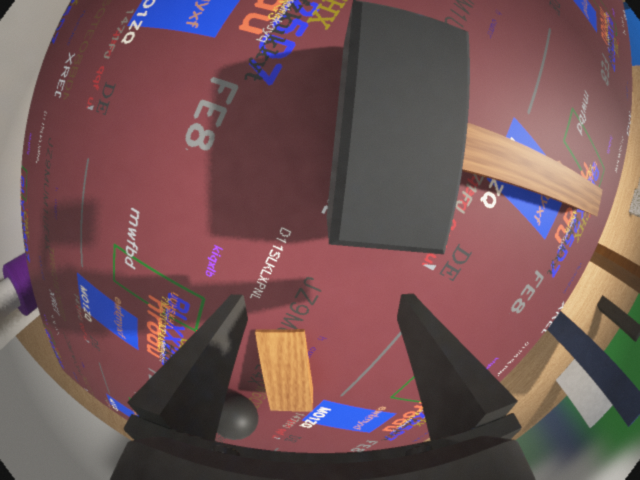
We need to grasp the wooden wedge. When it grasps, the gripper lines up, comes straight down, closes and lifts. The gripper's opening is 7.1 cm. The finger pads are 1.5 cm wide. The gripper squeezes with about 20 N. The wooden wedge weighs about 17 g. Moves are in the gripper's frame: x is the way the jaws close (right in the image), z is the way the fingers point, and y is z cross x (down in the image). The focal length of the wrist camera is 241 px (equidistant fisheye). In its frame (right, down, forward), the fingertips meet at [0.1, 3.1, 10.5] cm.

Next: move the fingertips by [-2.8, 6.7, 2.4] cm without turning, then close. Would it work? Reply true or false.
true

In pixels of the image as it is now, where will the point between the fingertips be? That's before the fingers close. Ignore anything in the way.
[281, 364]

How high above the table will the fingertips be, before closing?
0.7 cm
